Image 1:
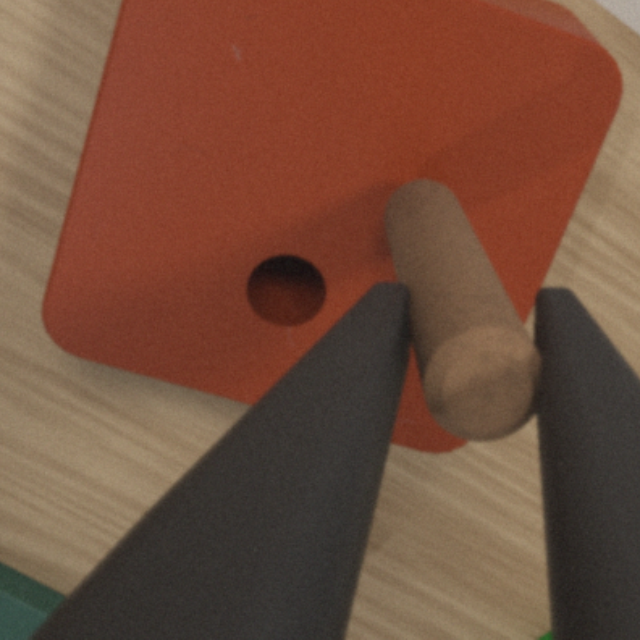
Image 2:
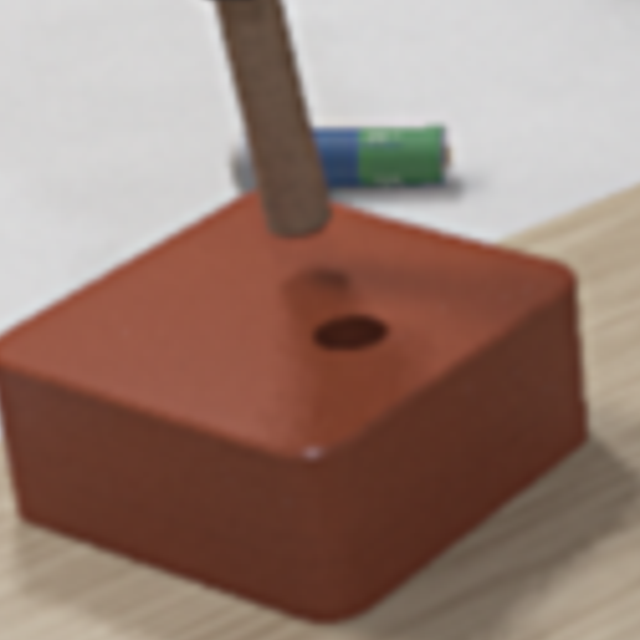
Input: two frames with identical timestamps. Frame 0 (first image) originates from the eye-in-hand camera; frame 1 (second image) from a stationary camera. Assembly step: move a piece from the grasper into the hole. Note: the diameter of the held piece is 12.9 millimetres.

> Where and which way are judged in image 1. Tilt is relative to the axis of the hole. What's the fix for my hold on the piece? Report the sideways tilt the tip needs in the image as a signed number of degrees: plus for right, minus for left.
2°

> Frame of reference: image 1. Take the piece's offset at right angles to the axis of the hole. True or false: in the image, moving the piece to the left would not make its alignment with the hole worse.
True

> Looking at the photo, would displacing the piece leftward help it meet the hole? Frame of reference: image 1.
Yes

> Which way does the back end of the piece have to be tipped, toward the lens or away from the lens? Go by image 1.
Away from the lens

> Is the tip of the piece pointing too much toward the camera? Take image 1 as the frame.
No

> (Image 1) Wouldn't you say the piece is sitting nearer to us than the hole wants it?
Yes
